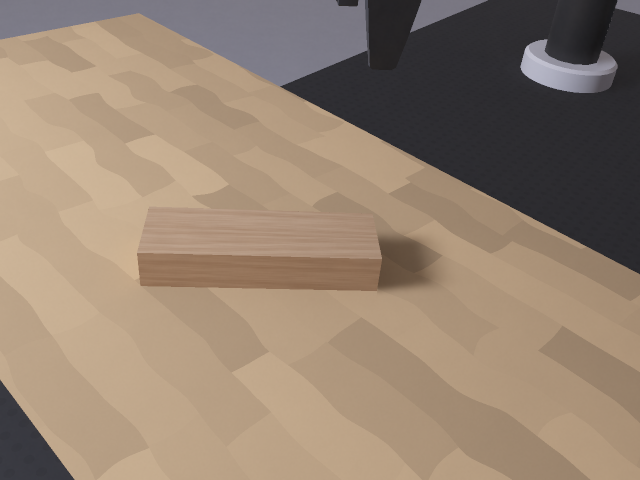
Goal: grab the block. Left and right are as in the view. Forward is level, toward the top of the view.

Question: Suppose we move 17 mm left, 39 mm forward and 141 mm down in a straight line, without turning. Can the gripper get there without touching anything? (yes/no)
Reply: yes
